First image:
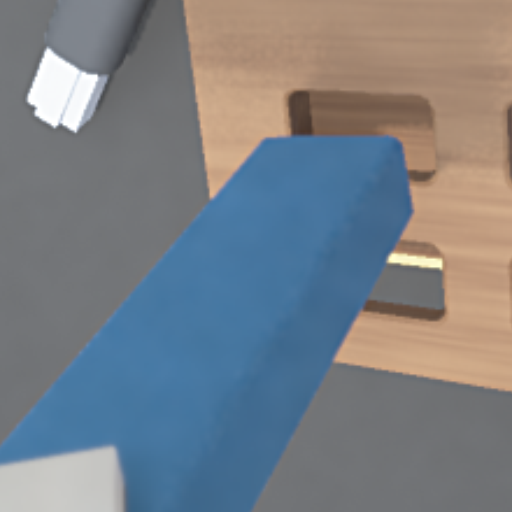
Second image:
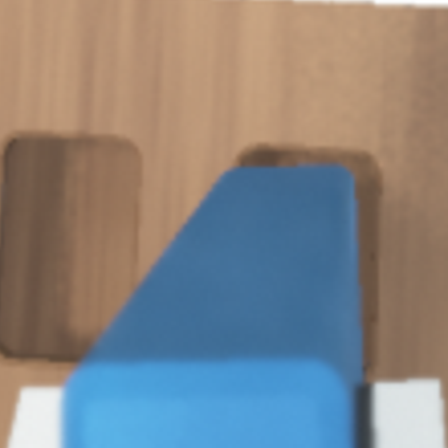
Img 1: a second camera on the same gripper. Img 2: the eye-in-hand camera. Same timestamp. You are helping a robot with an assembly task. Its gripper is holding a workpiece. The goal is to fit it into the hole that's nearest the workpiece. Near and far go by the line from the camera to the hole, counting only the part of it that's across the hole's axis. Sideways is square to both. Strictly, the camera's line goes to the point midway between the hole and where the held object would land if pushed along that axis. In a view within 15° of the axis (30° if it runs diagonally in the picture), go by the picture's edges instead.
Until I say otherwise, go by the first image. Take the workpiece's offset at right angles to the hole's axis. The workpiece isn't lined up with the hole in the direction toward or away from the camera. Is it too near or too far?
Too far

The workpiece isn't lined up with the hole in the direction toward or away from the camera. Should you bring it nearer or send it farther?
Nearer

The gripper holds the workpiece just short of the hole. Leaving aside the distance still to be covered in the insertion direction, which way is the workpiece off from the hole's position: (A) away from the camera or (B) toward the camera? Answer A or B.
A

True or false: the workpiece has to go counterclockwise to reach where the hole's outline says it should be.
False.
